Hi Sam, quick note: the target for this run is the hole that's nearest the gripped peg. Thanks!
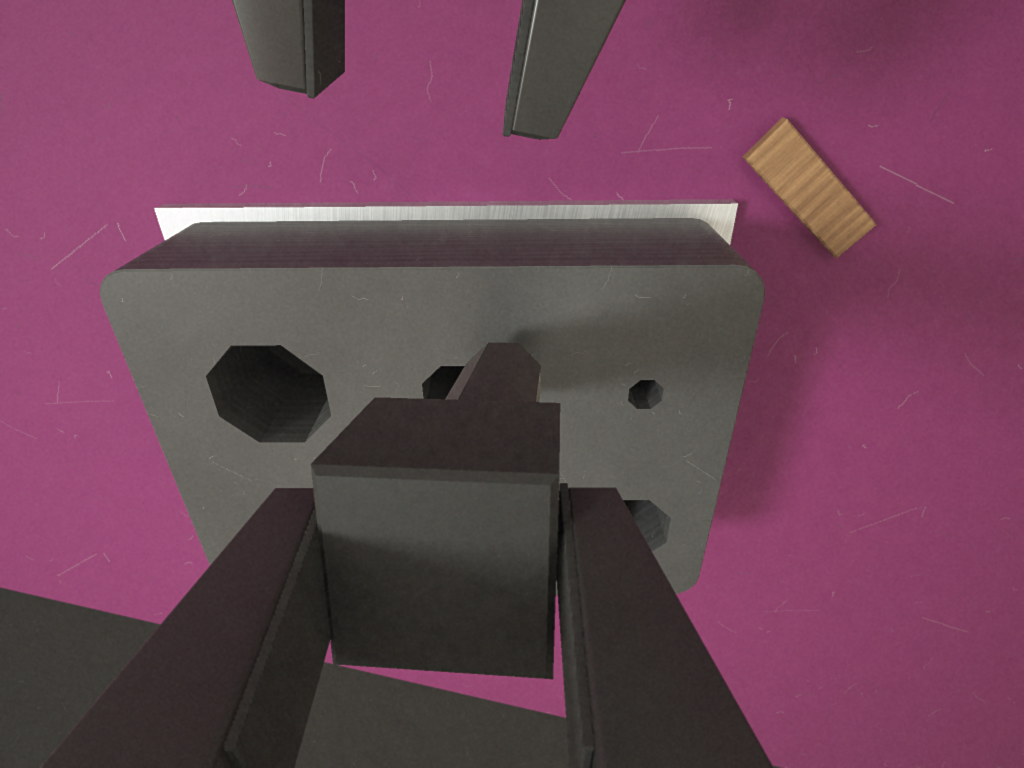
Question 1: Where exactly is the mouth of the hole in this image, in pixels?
(457, 395)
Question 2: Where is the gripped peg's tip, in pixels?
(503, 377)
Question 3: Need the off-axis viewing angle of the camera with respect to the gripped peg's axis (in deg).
18
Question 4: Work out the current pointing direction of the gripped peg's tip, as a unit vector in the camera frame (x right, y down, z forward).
[0.08, -0.30, 0.95]
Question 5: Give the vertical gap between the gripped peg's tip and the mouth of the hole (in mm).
10.8
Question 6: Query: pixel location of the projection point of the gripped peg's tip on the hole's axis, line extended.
(453, 416)
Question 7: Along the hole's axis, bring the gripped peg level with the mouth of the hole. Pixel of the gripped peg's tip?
(504, 358)
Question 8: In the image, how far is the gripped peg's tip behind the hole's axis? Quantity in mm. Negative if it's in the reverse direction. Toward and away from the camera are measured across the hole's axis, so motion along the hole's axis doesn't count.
-14.3
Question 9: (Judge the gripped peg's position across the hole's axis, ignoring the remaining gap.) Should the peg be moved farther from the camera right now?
Yes
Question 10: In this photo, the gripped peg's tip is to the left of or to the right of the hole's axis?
Right
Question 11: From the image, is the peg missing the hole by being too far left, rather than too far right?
No
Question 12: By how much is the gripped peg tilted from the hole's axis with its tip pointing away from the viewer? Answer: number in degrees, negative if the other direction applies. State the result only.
13
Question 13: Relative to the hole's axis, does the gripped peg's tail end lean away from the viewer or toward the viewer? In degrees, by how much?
13 degrees toward
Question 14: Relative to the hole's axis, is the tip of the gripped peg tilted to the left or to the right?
Right
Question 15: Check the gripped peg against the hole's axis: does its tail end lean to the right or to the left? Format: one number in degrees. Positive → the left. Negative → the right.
6
